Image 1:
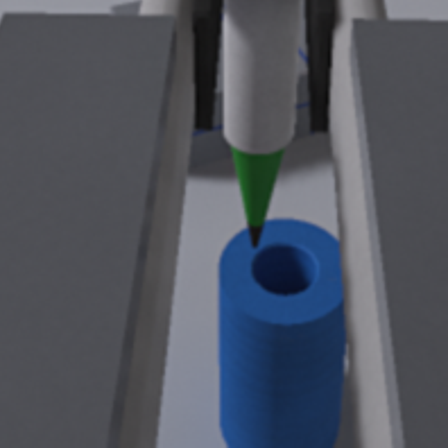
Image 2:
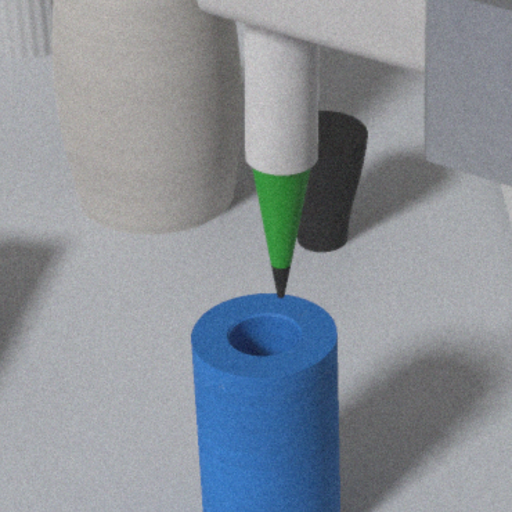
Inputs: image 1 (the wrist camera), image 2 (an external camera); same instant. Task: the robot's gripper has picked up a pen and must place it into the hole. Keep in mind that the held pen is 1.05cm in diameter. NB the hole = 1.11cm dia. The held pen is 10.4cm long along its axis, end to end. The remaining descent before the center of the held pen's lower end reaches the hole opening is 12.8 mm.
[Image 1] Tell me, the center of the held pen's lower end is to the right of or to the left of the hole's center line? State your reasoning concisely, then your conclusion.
Bottom at (255,245), hole at (285,268)
Gap along the axis ≈ 12.8 mm
Pushed straight in, it lands at (254,301)
Its miss has a component of 30.1 px to the left
Scale that way ≈ 5.87 px/mm
Offset = 30.1 / 5.87 = 5.1 mm
Answer: left
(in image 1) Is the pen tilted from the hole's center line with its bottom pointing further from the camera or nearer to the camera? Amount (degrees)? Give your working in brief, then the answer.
If it were straight, the pen would be seen about 43° from end-on
It's seen about 41° from end-on
Its back end leans 43 - 41 = 2° nearer to the camera, so its bottom points further from the camera
Answer: further, 2 degrees
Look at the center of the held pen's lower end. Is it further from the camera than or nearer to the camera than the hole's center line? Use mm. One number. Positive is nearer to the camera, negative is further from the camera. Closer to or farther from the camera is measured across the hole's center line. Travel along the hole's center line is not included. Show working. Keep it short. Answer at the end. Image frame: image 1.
Image 1: bottom at (255,245), hole at (285,268)
Image 2: bottom at (280,296), hole at (264,334)
Let g be the gap along the axis, d the offset away from image 1's camera, and s the offset to the right in image 1
s ≈ -5.1 mm
In image 1 it looks 3.2 mm out along the axis: 0.67 g + 0.74 d + 0.02 s = 3.2
In image 2 it looks 2.7 mm across the axis (right is positive): -0.8 d + 0.6 s = 2.7
Solving: g = 12.9 mm, d = -7.2 mm
Answer: 7.2
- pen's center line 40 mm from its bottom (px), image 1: (261,47)
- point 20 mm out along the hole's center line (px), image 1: (288,181)
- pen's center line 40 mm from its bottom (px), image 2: (281,63)
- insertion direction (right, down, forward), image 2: [-0.02, 0.84, 0.54]
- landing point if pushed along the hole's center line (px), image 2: (283,364)
